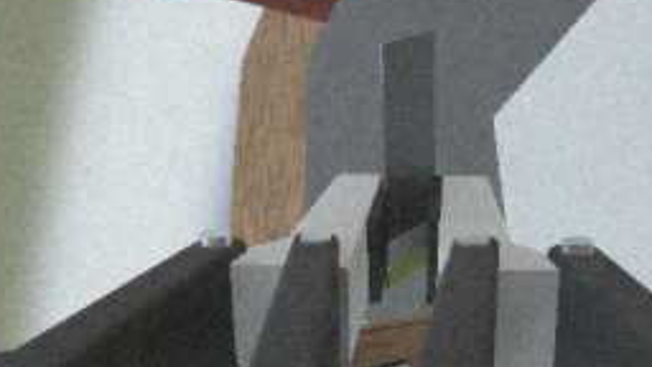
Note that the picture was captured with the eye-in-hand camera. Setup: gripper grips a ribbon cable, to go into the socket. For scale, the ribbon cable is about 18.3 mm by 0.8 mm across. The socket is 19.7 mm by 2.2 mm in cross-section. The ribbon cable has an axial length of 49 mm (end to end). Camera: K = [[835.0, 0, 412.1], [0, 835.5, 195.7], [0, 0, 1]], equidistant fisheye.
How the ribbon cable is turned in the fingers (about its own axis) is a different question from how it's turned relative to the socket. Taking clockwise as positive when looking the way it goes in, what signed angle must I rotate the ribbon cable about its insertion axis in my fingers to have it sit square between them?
-30°
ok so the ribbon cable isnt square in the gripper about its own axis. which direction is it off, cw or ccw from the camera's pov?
cw
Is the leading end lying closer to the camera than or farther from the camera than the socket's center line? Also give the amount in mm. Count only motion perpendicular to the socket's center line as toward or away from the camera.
Farther, 2 mm
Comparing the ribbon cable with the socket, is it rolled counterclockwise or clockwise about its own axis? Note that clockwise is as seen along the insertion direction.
Counterclockwise
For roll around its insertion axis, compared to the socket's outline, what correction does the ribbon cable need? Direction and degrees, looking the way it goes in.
Clockwise 34°
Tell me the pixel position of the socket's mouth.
(389, 326)
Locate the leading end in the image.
(412, 271)
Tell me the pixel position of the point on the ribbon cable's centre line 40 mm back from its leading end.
(408, 84)
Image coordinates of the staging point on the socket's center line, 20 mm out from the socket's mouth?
(388, 237)
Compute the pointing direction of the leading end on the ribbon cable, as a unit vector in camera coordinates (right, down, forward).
[0.02, 0.94, 0.34]
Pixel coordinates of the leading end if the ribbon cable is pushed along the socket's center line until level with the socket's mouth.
(412, 322)
